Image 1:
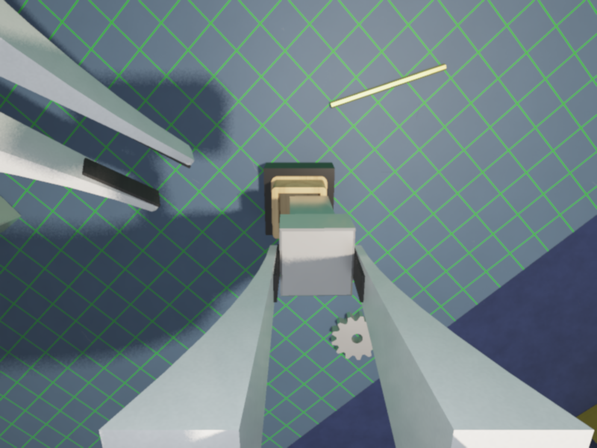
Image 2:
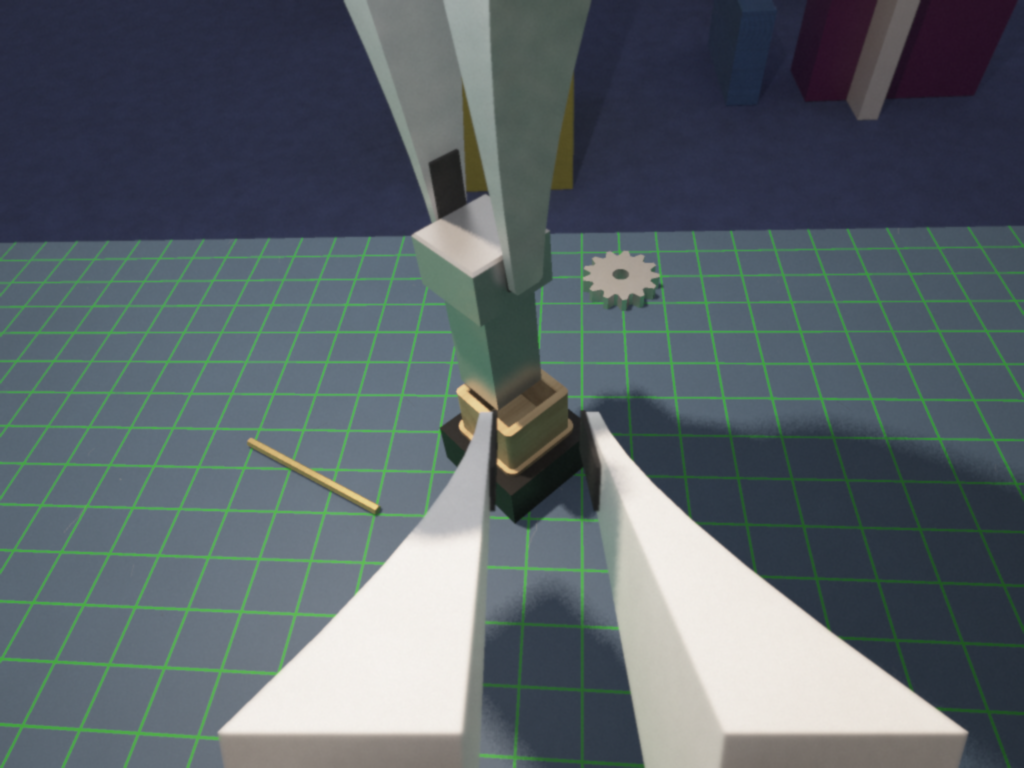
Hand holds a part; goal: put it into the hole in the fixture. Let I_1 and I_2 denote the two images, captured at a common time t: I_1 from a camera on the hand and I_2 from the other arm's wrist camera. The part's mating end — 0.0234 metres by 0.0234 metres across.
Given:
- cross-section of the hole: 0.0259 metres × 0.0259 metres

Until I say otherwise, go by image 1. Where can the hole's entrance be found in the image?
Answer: (299, 213)
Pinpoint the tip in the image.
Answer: (308, 214)
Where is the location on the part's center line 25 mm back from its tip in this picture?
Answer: (310, 227)
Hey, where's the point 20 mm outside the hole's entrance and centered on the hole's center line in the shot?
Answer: (299, 223)
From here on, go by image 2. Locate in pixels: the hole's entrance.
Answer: (511, 390)
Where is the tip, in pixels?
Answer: (501, 379)
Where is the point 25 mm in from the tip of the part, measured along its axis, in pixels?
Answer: (494, 335)
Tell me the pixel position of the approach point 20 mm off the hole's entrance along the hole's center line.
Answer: (508, 357)
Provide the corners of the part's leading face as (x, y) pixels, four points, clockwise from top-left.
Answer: (461, 379), (504, 350), (541, 379), (498, 410)
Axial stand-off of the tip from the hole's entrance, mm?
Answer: 2.6 mm
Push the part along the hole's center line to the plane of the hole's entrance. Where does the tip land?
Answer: (501, 383)
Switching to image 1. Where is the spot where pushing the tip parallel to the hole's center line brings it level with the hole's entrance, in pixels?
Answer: (308, 213)
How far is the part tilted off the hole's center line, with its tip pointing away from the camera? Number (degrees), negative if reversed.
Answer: 0
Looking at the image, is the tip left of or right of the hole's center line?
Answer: Right
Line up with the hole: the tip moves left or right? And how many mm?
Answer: 5.9 mm left
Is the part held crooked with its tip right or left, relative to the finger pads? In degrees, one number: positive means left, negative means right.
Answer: 1
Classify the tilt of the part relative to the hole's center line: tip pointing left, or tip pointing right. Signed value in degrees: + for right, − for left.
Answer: -1
